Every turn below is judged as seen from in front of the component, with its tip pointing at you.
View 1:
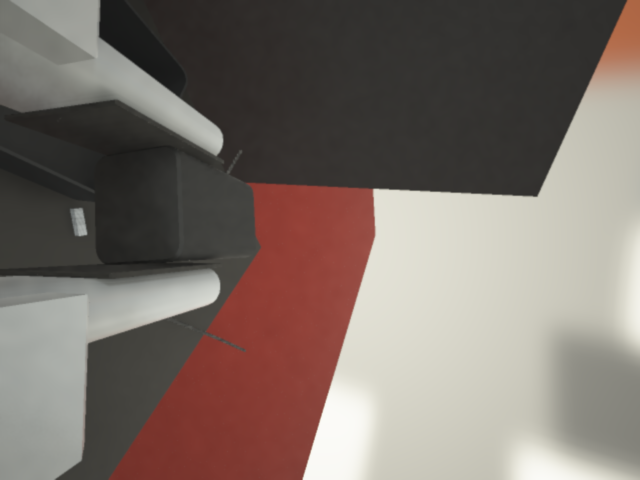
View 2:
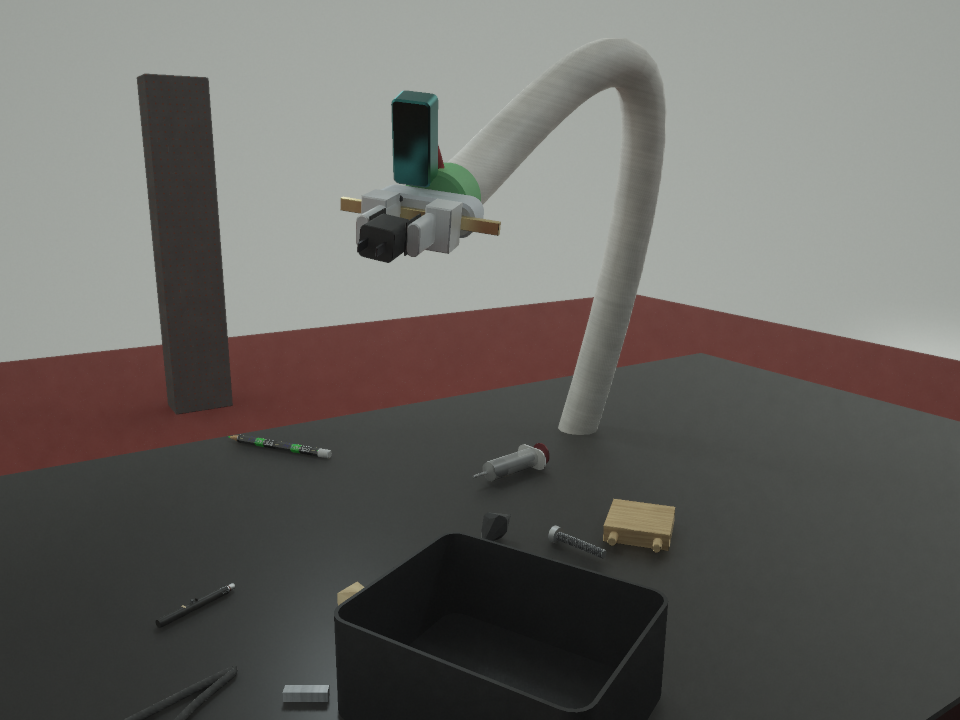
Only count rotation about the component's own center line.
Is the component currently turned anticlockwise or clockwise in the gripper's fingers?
Clockwise
